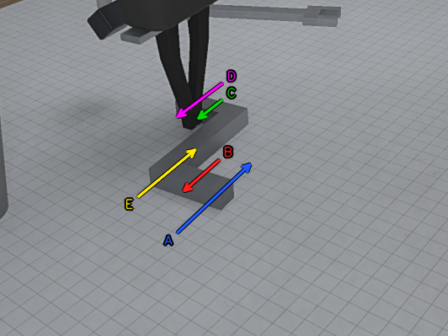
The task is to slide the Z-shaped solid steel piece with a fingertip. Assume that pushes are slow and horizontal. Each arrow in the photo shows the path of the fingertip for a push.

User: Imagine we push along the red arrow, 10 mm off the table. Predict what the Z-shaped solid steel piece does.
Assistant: It slides, and turns clockwise by about 10° (seen from above).
